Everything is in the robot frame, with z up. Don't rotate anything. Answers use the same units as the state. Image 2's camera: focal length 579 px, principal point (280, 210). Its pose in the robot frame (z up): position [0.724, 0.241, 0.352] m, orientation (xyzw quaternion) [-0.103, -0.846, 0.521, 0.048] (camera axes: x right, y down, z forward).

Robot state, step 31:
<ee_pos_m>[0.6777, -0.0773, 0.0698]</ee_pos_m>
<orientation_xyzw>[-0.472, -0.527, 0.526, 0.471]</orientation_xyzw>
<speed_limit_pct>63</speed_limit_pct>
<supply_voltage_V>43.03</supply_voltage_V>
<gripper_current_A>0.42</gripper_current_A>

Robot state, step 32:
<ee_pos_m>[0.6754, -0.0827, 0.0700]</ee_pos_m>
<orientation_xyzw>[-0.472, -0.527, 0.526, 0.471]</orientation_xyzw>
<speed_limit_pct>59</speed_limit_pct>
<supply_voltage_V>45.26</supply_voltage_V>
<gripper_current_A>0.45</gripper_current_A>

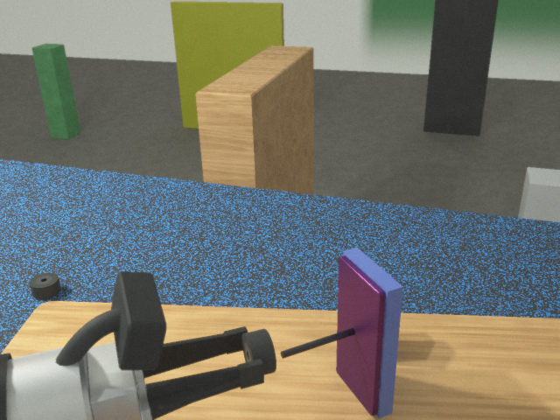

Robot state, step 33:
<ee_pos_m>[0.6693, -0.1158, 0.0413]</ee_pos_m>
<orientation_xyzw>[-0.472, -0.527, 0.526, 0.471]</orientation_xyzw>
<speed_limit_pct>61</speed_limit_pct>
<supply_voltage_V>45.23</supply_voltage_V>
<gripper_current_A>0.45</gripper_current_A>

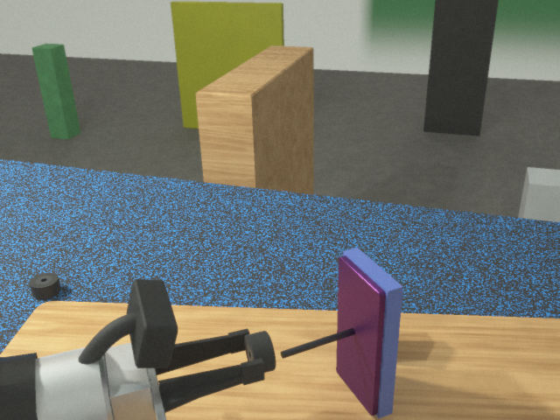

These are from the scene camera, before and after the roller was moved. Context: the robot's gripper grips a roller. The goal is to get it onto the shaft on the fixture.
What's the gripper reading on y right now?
-0.1158 m
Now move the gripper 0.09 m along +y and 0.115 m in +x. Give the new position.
[0.7843, -0.0258, 0.0413]
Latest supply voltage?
45.23 V
